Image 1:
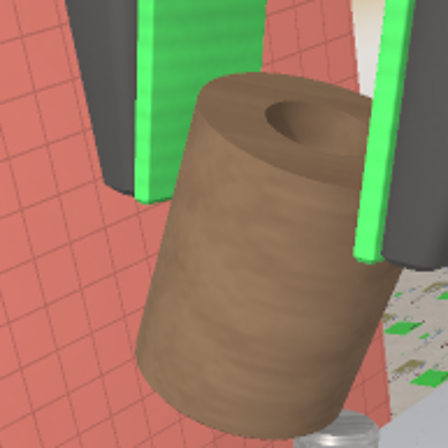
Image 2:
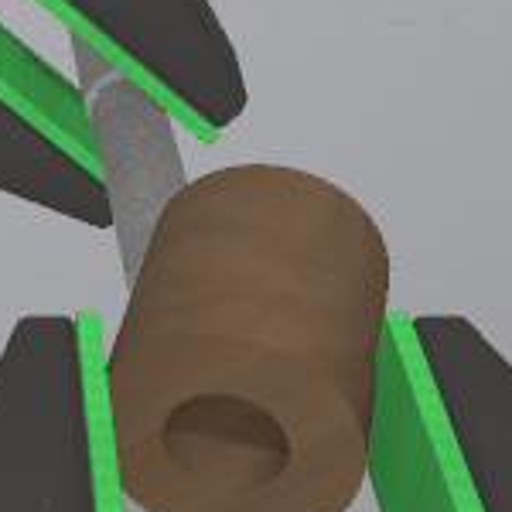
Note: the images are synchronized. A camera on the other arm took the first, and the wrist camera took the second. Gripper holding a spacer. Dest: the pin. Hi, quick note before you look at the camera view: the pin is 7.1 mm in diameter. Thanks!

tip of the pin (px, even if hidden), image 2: (171, 286)
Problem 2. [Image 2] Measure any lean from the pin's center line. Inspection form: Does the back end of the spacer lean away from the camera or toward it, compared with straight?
The back end leans 6.7° toward the camera.
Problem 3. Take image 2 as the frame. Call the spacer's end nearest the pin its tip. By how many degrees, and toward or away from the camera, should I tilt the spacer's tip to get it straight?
6.7 degrees, toward the camera.
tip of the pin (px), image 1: (337, 422)
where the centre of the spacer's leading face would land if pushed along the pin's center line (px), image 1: (237, 419)
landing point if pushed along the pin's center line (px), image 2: (256, 229)
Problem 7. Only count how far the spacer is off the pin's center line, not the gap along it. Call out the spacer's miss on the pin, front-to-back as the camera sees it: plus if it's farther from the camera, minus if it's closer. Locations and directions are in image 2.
-3 mm
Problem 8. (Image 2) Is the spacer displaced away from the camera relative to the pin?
No
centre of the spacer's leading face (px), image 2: (268, 261)
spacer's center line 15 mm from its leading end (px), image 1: (294, 209)
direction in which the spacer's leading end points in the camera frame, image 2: [0.32, -0.52, 0.79]
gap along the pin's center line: 4 mm
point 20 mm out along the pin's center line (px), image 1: (360, 179)
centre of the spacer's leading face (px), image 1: (239, 372)
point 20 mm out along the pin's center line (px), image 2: (214, 459)
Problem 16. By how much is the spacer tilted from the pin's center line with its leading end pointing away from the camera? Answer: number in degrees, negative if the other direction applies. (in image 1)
12.6
